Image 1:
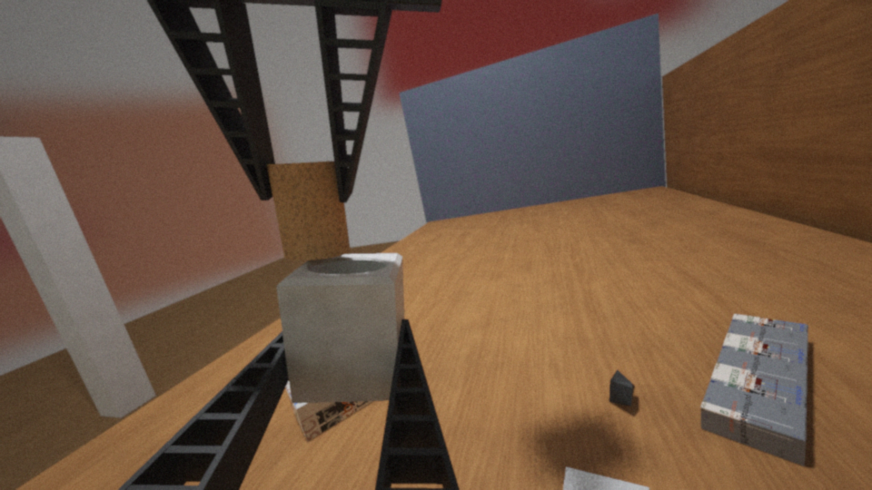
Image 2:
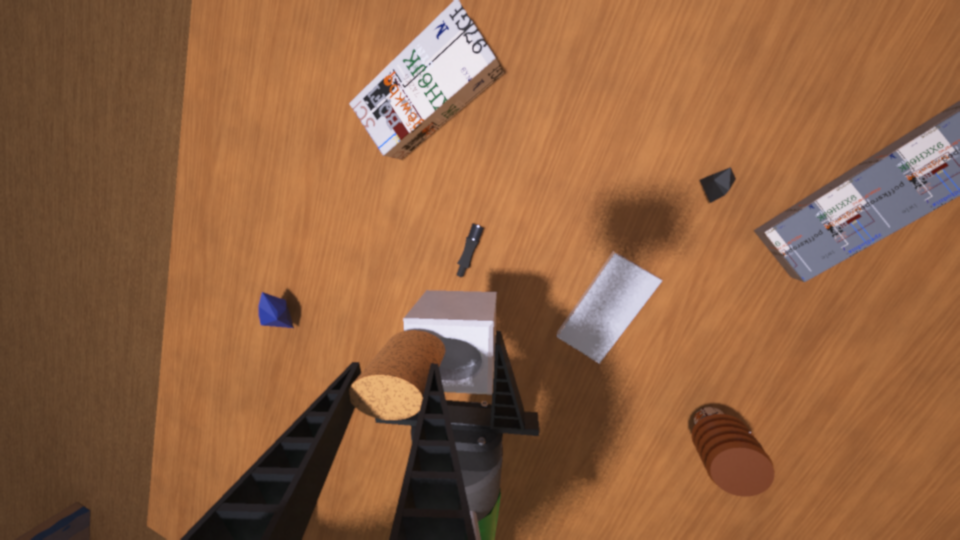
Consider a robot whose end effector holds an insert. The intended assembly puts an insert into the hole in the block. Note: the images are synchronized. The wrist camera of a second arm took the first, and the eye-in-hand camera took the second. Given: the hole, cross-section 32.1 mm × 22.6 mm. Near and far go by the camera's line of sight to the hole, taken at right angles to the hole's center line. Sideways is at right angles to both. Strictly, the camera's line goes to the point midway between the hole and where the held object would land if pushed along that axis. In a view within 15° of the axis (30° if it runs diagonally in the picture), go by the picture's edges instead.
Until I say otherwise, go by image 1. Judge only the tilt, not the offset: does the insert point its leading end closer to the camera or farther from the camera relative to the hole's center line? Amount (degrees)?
farther, 1 degree
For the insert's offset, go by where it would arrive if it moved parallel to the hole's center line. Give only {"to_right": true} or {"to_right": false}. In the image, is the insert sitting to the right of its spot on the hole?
{"to_right": false}
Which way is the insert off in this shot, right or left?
It's off to the left.
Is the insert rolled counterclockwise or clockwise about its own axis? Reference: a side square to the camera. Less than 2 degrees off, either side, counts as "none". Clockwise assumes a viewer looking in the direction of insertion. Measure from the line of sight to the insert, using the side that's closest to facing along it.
clockwise
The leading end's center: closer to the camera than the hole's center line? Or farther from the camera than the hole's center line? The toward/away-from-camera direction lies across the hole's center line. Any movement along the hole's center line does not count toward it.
farther
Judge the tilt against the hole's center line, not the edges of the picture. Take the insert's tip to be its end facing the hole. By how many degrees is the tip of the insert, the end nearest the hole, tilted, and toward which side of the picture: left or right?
3° to the right
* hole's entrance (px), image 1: (348, 265)
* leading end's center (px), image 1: (317, 253)
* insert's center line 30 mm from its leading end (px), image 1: (307, 184)
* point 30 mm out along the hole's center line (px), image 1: (343, 193)
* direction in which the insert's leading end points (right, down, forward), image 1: [0.05, 0.96, 0.27]
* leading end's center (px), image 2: (416, 348)
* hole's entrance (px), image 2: (448, 360)
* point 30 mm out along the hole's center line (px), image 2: (436, 395)
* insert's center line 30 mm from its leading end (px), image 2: (393, 384)
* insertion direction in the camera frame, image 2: [0.07, -0.21, 0.97]
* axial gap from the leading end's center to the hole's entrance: 3.4 mm
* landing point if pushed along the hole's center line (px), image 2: (417, 345)
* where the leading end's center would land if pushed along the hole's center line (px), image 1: (318, 260)
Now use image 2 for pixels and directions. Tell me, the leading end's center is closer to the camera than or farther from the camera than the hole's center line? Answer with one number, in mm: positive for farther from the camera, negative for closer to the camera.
-0.6
